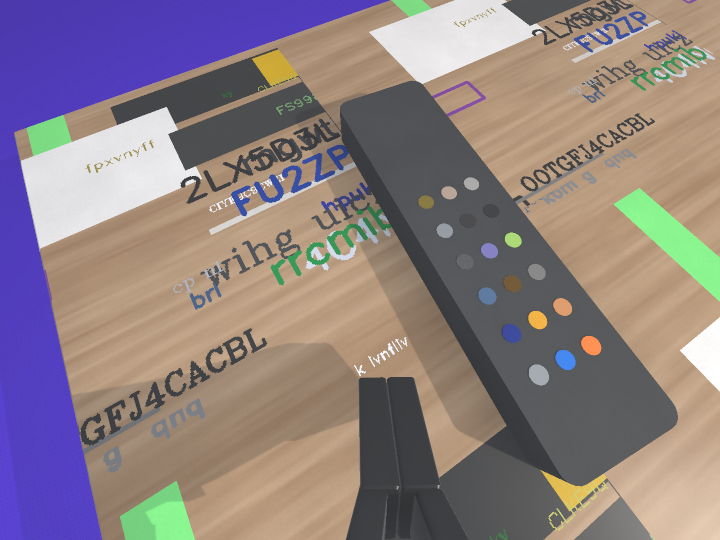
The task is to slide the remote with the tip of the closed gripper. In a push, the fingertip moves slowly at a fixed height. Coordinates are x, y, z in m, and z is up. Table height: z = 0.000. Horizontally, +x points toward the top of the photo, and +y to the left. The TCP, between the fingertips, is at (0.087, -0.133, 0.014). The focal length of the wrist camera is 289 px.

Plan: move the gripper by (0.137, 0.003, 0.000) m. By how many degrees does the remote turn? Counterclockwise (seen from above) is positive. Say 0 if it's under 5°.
-11
